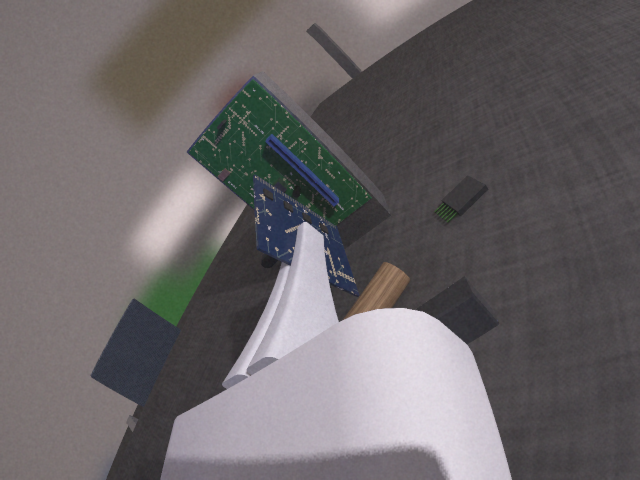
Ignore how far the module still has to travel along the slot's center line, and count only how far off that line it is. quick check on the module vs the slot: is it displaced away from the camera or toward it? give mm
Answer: away from the camera, 2.2 mm
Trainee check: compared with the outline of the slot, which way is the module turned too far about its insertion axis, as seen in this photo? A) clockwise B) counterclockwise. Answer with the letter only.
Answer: B
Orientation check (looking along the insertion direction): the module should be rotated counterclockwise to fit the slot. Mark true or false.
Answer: False
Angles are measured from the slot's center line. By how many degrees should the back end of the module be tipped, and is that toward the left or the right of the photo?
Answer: 12°, toward the left.
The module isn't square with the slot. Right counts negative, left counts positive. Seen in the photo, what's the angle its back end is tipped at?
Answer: -12°
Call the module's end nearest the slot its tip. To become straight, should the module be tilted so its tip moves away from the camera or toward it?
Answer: It should be tilted so its tip moves away from the camera.
